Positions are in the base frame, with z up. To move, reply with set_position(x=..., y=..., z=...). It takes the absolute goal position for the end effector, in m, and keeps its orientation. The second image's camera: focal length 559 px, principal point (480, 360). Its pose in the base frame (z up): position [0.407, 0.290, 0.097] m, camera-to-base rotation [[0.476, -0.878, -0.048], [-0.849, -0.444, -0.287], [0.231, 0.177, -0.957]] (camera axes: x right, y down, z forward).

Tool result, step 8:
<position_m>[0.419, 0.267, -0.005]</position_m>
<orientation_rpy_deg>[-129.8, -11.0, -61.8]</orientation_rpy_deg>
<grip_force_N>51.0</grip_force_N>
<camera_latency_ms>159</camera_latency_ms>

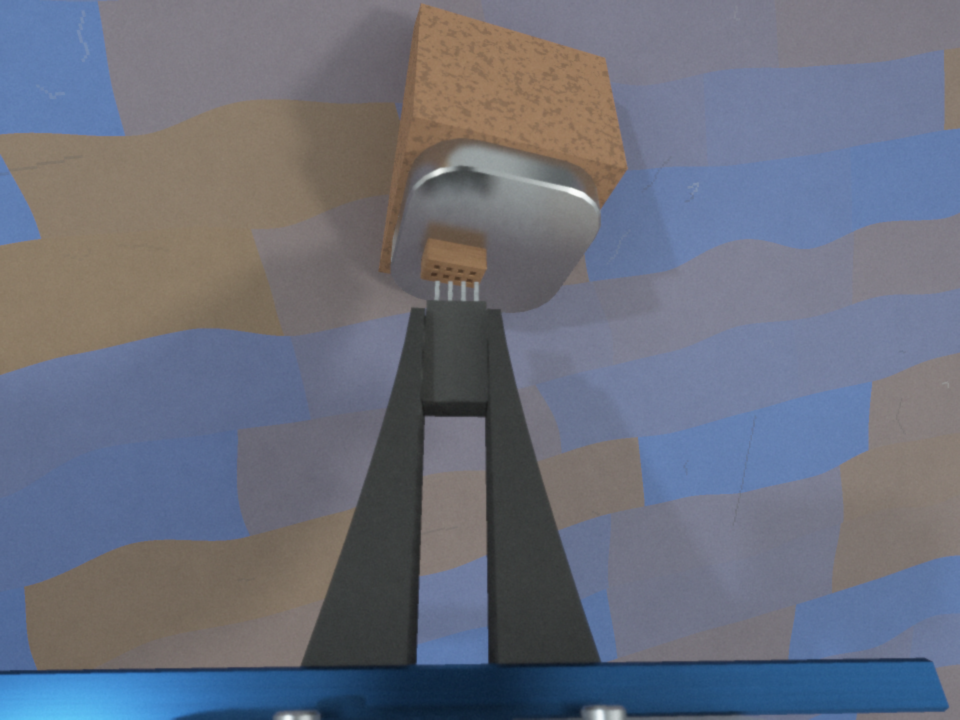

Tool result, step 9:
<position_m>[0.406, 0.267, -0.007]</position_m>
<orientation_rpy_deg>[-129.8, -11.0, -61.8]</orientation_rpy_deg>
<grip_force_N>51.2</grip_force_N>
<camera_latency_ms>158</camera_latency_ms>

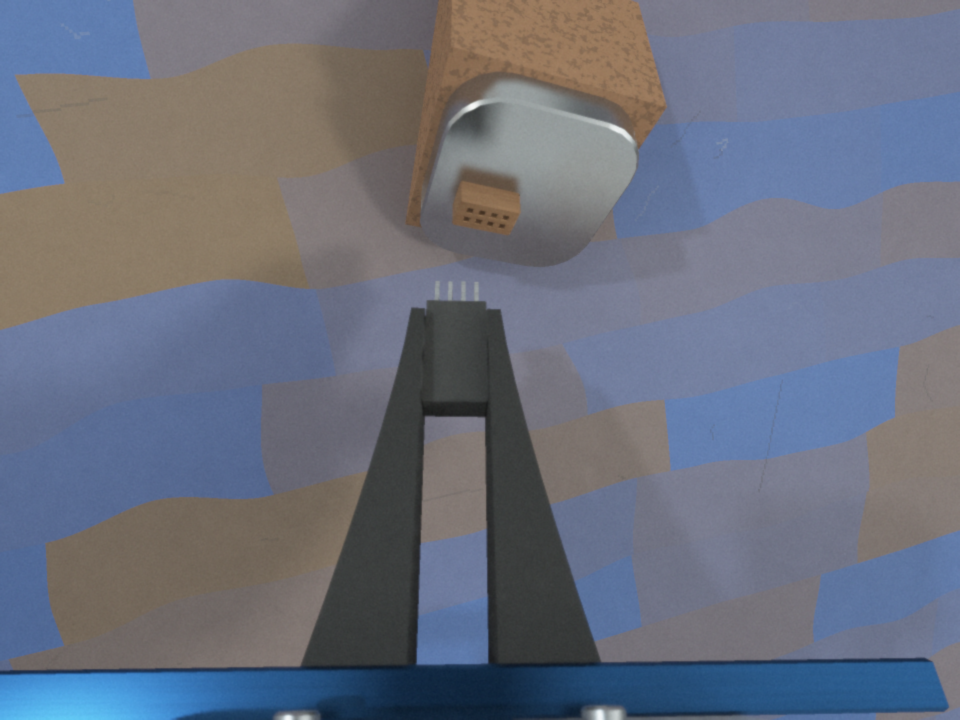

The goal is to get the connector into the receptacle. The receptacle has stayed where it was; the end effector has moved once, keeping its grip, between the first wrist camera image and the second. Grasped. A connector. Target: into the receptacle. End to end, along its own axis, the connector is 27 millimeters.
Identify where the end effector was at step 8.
[0.419, 0.267, -0.005]
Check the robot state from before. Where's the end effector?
[0.406, 0.267, -0.007]
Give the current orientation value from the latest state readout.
[-129.8, -11.0, -61.8]
